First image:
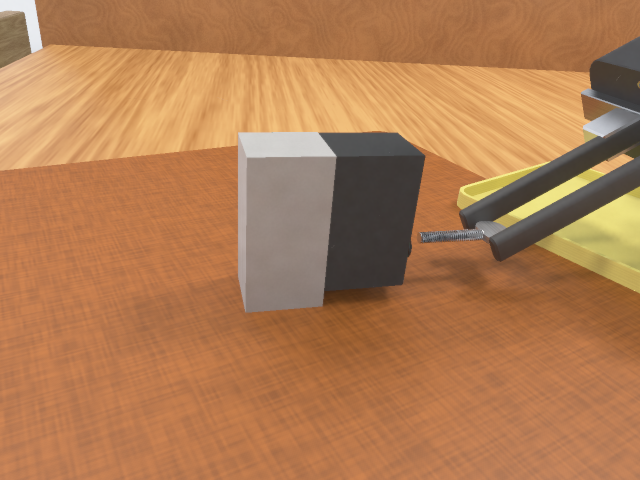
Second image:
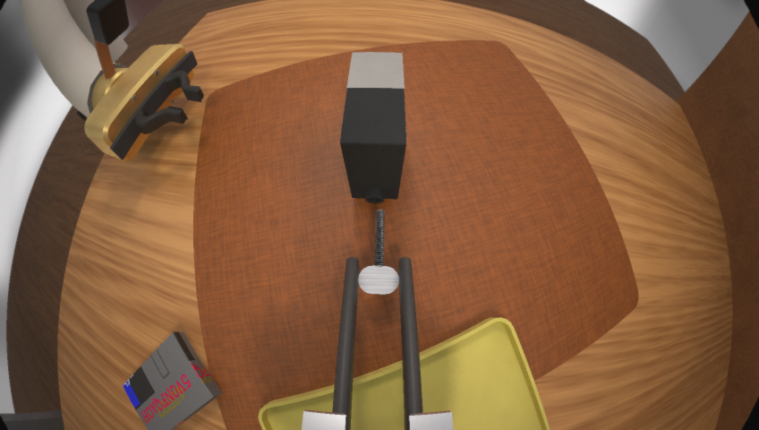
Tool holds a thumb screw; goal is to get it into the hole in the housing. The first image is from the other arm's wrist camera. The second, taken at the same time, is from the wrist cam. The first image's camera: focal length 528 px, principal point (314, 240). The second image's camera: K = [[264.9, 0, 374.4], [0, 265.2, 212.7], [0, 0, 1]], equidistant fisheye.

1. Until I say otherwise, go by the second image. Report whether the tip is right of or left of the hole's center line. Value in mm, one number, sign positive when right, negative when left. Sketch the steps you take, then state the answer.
Tip at (380, 211), hole at (374, 200)
Gap along the axis ≈ 7.9 mm
Pushed straight in, it lands at (380, 199)
Its miss has a component of 6.3 px right
Scale that way ≈ 1.59 px/mm
Offset = 6.3 / 1.59 = 4.0 mm
Answer: 4.0
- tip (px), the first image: (418, 237)
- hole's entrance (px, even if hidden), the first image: (406, 245)
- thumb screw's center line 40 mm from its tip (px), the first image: (490, 234)
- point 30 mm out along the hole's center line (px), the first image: (462, 242)
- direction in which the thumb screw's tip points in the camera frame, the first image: [-0.97, 0.05, -0.24]
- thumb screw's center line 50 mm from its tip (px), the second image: (378, 293)
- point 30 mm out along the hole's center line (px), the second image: (372, 246)
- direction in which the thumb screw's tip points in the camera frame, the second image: [0.03, -0.94, 0.35]
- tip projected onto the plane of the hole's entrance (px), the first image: (404, 238)
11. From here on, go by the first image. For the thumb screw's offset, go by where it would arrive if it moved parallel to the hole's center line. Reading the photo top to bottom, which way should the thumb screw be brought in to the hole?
Toward the bottom
